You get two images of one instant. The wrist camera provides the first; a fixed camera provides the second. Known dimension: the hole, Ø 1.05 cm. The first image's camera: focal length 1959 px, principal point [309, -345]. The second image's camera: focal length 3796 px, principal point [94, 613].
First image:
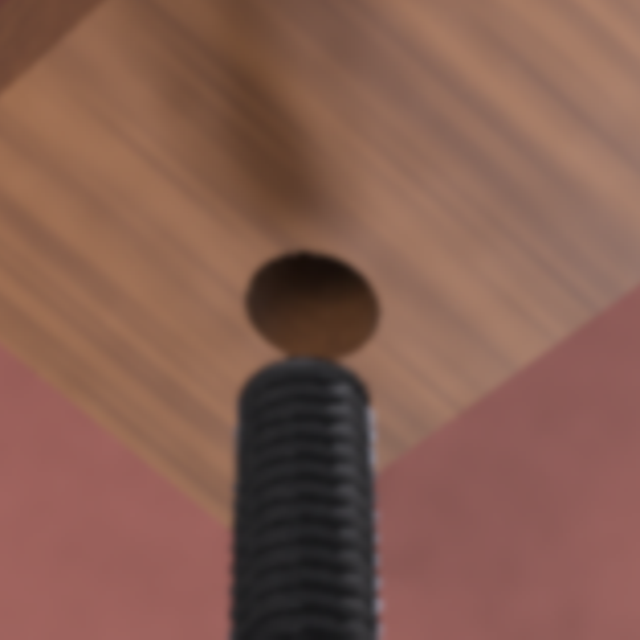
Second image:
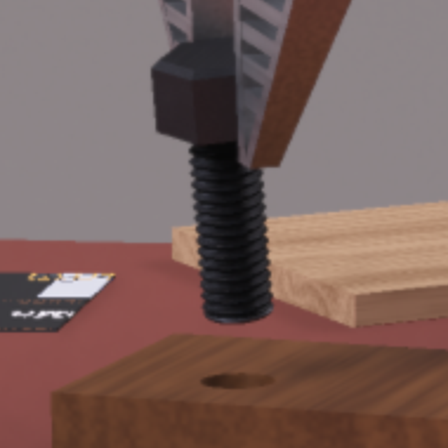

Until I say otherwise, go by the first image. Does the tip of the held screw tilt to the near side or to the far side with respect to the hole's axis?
near side
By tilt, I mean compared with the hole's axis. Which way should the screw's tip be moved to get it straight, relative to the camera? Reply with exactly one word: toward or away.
away
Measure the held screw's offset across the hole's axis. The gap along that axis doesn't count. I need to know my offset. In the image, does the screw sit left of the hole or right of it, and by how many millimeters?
Right of it, 0.7 mm
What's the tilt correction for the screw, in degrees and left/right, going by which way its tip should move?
9° right
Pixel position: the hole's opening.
[312, 307]
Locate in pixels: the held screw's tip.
[304, 400]
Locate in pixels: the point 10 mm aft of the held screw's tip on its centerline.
[304, 522]
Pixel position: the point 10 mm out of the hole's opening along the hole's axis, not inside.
[294, 402]
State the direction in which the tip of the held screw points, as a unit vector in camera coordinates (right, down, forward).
[0.00, -0.49, 0.87]
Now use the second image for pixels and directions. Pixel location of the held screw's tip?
[238, 312]
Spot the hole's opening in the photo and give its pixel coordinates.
[237, 380]
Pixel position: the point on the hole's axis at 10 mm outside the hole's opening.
[236, 309]
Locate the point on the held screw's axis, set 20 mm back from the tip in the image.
[226, 173]
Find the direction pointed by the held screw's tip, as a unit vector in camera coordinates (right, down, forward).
[0.09, 0.90, 0.42]
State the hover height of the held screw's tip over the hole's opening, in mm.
9.7
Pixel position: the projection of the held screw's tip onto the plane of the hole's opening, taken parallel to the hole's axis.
[239, 381]
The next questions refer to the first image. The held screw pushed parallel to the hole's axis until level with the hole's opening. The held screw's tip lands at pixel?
[321, 307]
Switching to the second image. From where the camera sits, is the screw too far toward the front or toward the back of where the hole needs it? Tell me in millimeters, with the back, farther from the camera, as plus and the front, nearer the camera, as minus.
-0.7 mm
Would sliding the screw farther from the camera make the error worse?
No
